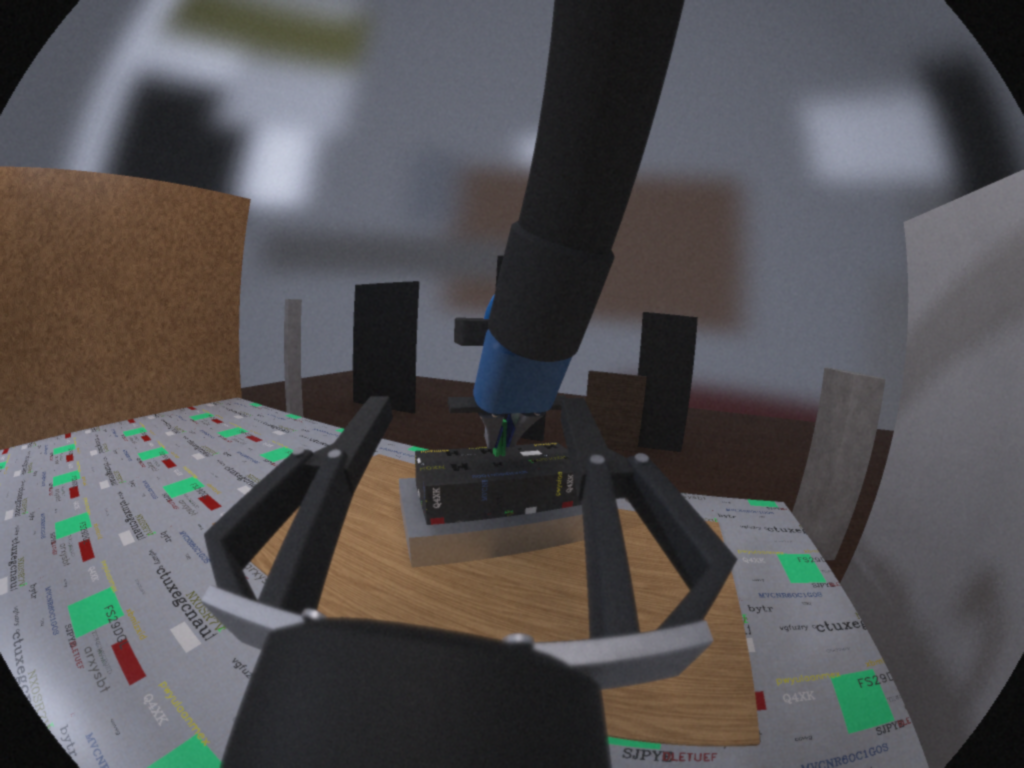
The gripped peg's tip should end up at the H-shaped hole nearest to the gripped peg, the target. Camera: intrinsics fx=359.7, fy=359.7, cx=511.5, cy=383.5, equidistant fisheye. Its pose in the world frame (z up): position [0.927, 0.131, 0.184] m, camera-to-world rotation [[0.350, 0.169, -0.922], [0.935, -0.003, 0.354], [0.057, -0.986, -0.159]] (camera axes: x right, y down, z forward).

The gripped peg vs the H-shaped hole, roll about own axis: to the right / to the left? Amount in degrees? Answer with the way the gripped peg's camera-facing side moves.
Hard to tell from this view: somewhere between 8° left and 41° right. A closer look or another angle would help.

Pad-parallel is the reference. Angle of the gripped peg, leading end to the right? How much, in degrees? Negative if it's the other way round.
0

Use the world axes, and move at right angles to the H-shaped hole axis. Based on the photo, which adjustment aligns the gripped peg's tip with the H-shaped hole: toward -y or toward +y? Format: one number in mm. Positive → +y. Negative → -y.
0.0

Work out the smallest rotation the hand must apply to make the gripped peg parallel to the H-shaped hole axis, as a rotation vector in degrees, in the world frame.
[0, 0, 0]

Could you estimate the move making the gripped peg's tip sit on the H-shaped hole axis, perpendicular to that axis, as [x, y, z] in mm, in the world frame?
[0.0, 0.0, 0.0]

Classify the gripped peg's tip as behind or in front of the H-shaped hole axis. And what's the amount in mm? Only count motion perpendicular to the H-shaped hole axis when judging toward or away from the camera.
Can't tell exactly from this view: probably between 8.0 mm in front and 2.0 mm behind. A closer look or another angle would help.

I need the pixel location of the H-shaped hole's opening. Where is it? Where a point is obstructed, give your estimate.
(498, 464)

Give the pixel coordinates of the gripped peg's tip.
(499, 454)

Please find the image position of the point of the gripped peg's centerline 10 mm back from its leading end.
(499, 443)

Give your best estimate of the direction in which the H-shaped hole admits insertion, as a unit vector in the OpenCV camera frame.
[-0.06, 0.99, 0.16]

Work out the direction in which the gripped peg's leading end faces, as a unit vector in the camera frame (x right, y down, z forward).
[-0.06, 0.98, 0.16]

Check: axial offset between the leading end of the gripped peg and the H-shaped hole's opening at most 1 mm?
no

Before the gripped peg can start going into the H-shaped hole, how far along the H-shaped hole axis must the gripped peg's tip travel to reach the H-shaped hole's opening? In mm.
9.1 mm

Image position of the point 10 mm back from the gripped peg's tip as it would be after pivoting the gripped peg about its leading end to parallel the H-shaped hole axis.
(499, 443)

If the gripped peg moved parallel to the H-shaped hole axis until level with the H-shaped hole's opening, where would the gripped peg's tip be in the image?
(498, 464)

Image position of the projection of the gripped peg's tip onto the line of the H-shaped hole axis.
(499, 454)
